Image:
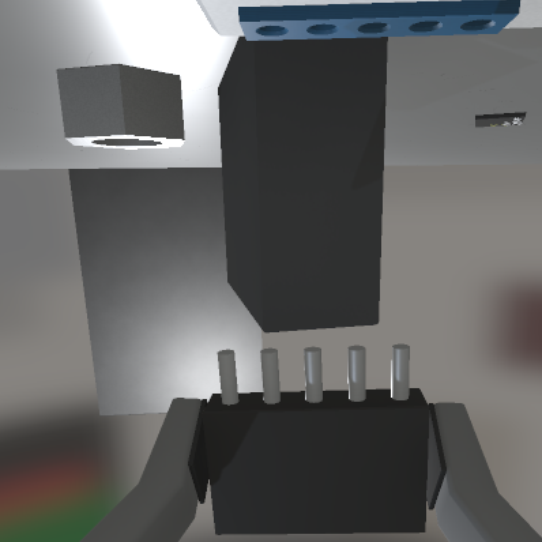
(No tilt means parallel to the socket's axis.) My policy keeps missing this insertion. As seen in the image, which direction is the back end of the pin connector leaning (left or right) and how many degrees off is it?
Right, 2 degrees
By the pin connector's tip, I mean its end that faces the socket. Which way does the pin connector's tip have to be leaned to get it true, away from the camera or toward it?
Away
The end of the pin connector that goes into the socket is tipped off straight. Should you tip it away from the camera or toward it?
away
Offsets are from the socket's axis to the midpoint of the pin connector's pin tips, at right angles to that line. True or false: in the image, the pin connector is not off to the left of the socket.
False
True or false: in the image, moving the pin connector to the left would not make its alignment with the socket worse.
False
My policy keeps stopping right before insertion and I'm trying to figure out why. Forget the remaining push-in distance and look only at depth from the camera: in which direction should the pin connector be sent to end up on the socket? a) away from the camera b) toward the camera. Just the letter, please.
a
